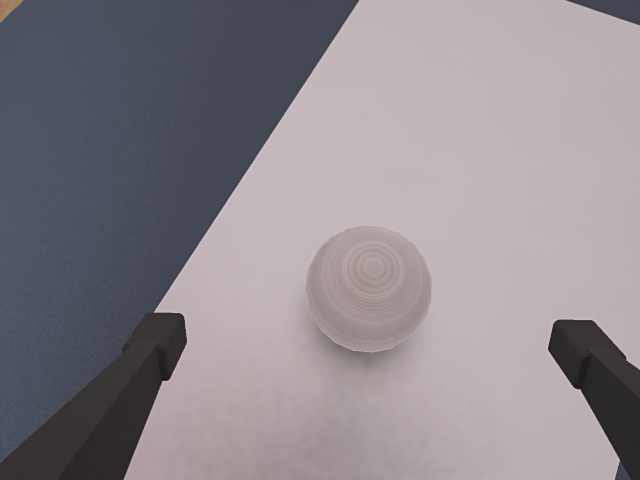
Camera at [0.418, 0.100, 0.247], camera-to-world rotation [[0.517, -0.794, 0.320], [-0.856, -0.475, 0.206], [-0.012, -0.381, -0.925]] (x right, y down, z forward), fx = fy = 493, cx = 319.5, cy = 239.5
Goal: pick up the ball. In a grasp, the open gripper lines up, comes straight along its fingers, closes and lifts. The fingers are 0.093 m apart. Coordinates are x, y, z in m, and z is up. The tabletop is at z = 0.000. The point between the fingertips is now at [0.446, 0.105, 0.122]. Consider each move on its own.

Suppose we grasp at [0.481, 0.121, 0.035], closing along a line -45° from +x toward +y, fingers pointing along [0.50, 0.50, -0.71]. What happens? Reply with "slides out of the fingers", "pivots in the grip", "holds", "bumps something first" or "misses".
holds

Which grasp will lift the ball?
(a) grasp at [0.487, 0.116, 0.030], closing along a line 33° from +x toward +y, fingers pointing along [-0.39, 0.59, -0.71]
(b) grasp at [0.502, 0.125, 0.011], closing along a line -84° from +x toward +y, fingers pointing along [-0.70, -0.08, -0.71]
(a)

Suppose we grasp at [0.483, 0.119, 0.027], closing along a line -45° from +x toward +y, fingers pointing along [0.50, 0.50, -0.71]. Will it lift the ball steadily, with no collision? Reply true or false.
true

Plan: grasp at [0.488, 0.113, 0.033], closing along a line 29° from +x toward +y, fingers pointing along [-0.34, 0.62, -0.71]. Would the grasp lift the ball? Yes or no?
Yes

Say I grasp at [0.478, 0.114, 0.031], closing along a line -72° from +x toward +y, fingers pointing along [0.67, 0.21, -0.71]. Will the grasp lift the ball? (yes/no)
yes

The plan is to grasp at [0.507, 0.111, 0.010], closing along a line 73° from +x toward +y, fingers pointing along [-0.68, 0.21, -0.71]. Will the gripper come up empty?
Yes.
